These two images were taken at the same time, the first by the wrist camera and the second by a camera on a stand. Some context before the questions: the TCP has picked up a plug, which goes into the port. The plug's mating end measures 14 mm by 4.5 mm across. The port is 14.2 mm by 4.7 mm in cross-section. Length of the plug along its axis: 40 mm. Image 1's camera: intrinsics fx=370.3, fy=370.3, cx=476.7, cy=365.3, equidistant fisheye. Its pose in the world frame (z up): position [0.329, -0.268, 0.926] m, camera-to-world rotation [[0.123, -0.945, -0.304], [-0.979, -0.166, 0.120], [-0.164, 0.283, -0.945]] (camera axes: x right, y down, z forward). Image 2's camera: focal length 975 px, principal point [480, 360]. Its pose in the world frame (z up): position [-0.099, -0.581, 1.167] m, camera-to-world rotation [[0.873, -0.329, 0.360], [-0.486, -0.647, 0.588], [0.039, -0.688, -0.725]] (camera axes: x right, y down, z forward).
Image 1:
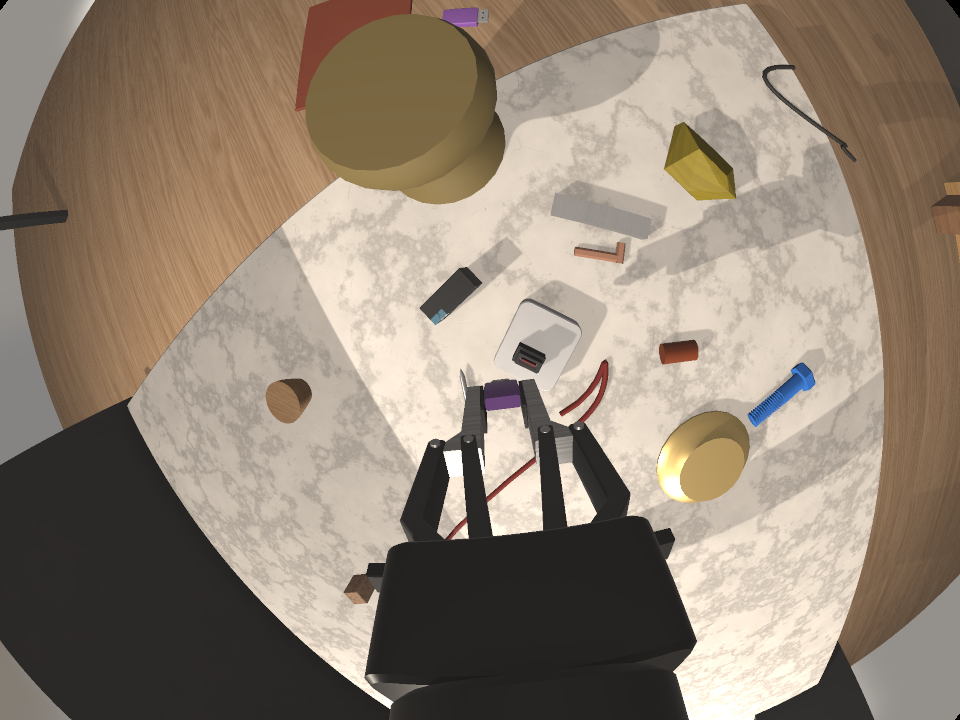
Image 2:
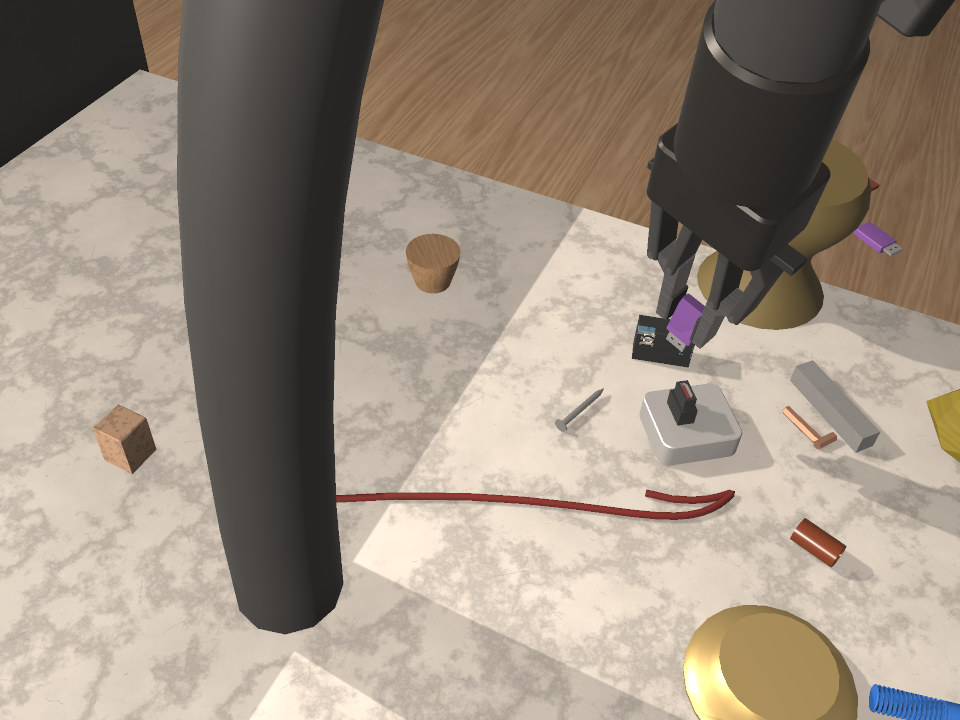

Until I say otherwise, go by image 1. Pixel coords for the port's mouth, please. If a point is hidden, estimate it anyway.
[528, 363]
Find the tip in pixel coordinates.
[500, 382]
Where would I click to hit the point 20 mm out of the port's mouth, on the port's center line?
[527, 371]
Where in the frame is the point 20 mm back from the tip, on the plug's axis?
[501, 391]
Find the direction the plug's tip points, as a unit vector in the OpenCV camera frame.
[0.03, -0.22, 0.98]
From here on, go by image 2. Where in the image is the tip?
[675, 344]
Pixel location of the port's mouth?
[686, 390]
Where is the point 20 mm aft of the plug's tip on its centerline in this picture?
[685, 324]
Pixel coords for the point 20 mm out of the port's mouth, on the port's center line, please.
[692, 370]
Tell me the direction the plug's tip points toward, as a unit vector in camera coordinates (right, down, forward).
[-0.18, 0.63, 0.76]
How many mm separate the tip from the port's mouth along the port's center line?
33.7 mm
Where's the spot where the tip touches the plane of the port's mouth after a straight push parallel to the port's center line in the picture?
[666, 378]
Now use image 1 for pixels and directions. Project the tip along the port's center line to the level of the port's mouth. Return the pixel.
[505, 367]
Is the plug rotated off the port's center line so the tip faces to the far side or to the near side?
Far side
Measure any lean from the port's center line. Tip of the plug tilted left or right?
Left
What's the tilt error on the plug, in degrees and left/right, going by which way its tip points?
7.0° left
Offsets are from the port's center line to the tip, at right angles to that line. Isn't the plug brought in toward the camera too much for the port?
No
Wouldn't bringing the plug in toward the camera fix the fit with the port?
Yes
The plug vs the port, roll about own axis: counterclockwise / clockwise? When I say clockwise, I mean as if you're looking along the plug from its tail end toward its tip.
Counterclockwise
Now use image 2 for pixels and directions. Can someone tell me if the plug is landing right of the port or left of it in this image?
It's landing left of it.
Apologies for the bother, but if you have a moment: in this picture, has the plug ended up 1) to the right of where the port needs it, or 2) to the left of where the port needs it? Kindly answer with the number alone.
2
